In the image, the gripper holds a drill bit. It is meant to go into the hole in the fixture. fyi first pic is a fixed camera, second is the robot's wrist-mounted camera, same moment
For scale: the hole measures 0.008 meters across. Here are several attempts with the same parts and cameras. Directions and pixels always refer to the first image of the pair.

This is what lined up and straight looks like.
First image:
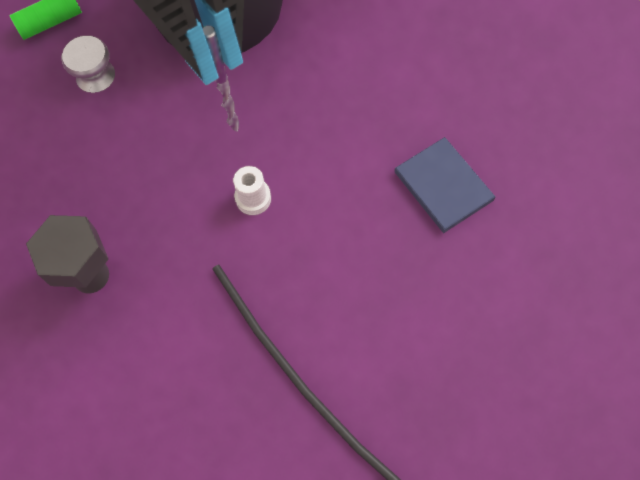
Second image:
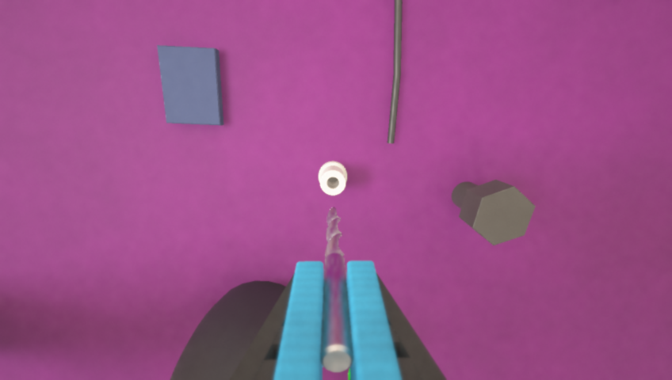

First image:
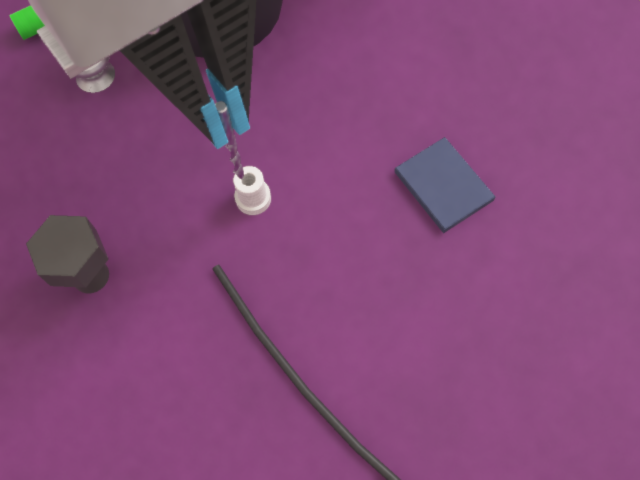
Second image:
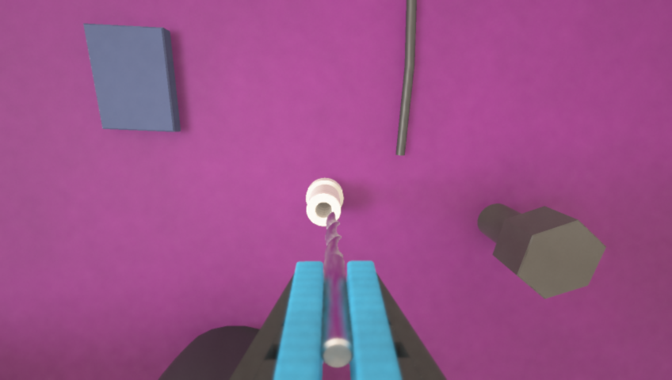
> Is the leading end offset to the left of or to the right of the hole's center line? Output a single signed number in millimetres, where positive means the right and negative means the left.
-3.9
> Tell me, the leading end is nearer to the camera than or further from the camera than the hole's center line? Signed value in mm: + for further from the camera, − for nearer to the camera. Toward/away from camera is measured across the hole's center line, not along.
-1.3
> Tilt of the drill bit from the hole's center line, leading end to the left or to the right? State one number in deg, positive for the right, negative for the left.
0
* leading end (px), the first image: (239, 175)
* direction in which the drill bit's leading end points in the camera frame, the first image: [0.02, 0.34, 0.94]

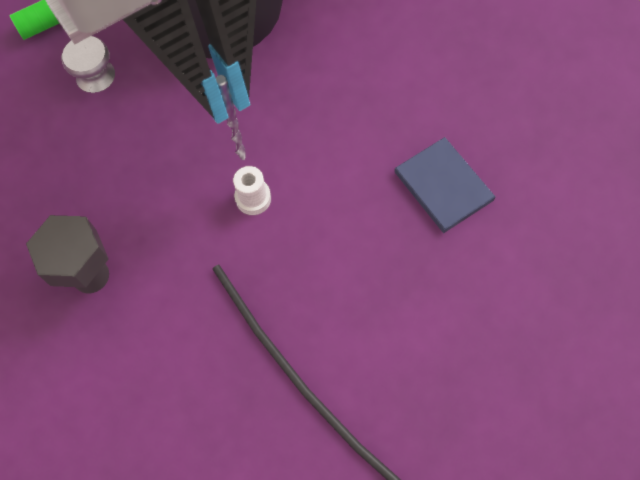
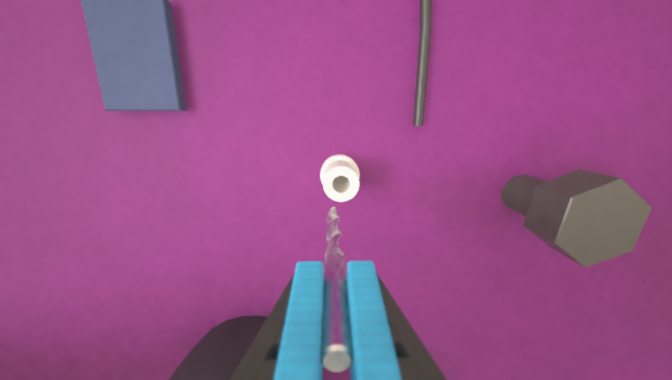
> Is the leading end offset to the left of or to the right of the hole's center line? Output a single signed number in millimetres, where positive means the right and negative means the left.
-0.2
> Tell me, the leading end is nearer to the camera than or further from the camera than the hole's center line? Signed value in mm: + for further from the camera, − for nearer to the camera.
11.8
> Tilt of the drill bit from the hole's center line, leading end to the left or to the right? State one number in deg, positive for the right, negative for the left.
0
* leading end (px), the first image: (241, 156)
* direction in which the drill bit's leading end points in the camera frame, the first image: [0.04, 0.38, 0.92]
